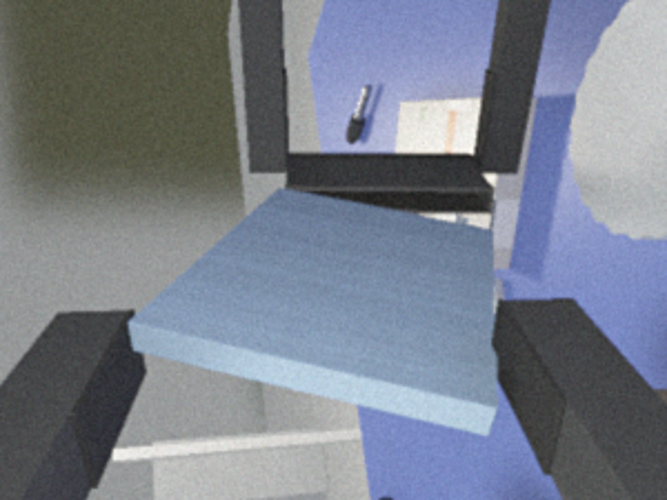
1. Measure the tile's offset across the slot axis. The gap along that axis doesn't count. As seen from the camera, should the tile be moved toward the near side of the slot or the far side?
far

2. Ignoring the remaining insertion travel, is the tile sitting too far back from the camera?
No.

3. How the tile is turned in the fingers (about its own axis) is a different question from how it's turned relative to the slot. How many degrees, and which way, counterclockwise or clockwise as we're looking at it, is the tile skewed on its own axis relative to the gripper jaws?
8 degrees clockwise

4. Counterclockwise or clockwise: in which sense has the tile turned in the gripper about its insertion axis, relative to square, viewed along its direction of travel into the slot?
Clockwise

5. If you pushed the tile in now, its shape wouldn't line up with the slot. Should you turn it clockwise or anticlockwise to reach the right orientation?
Turn it anticlockwise.

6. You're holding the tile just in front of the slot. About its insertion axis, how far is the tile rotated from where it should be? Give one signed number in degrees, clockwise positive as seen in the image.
+7°

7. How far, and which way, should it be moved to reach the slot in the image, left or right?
3.2 mm right

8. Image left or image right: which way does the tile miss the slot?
Image left

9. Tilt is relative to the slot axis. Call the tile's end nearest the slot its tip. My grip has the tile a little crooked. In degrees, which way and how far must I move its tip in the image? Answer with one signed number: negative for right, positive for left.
12°

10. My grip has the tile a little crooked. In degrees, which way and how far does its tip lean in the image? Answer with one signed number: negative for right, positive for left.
-12°

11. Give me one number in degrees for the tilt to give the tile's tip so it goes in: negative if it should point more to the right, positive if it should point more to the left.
+12°

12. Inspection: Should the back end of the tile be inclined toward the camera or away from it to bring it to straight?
The back end should be inclined 5° away from the camera.

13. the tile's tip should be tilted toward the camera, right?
yes

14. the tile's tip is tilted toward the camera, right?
no
